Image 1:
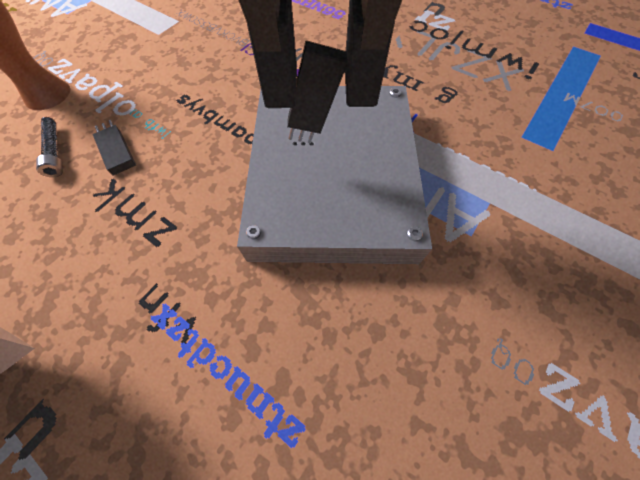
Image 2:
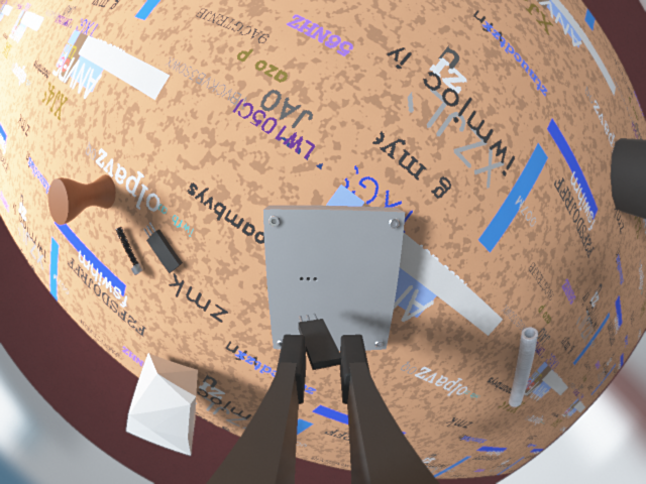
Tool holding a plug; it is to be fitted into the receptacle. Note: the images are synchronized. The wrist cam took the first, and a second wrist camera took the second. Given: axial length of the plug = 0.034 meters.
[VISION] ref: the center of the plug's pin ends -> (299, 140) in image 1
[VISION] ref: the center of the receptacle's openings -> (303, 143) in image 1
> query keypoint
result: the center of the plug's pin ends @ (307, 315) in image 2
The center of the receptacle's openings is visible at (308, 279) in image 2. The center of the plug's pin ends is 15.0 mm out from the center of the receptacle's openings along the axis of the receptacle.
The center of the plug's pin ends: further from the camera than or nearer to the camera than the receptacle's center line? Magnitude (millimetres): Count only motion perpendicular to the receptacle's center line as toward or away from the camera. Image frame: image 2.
Further, 12.5 mm
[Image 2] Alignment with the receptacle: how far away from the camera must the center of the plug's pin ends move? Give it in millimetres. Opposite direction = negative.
-12.5
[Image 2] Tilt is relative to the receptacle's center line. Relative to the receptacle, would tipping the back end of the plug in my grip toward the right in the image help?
No
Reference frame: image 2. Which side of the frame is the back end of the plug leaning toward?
Right
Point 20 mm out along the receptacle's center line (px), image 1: (300, 103)
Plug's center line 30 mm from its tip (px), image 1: (322, 64)
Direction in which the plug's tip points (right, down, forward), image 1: [-0.25, 0.38, 0.89]
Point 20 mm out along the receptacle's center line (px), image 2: (306, 297)
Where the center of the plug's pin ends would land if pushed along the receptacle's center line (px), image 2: (308, 300)
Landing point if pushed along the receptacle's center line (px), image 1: (302, 167)
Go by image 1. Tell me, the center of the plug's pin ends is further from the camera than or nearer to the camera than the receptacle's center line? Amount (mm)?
Nearer, 12.5 mm
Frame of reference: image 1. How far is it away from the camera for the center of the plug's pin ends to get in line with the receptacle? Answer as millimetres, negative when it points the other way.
12.5
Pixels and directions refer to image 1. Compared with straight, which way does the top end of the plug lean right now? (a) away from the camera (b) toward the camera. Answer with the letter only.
b
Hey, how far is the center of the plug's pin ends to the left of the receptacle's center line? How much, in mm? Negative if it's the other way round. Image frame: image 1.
1.4
